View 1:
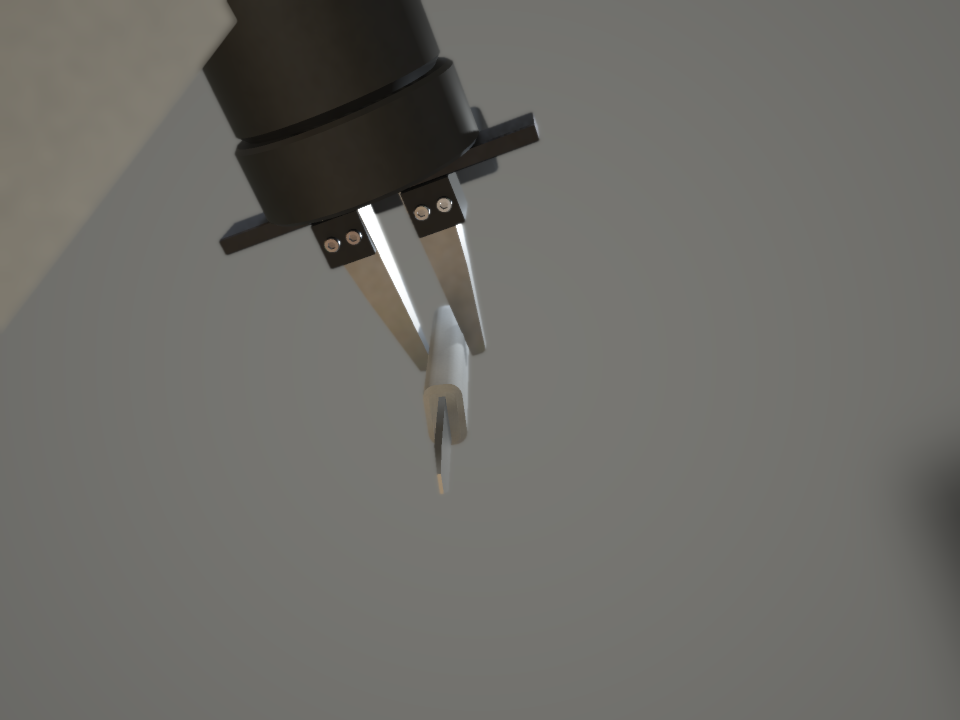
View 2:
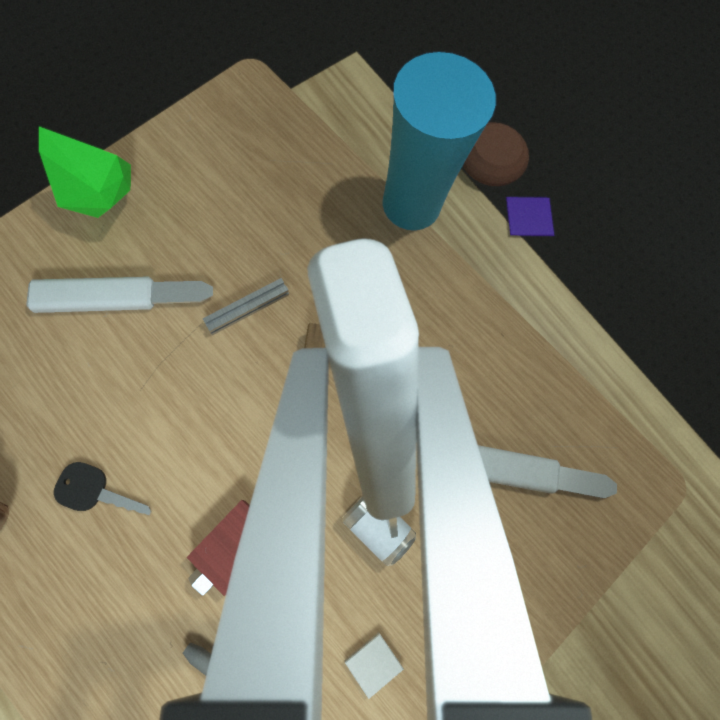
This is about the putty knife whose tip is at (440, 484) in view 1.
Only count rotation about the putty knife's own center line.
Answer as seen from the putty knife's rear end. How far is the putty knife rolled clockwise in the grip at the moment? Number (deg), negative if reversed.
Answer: -13.8

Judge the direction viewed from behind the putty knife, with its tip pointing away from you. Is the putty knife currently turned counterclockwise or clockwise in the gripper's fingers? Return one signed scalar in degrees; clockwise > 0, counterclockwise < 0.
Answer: -13.8

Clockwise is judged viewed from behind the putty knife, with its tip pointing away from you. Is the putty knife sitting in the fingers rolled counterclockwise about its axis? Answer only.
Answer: Yes

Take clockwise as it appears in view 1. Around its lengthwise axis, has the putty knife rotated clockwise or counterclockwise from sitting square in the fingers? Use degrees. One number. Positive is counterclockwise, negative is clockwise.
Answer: -13.8
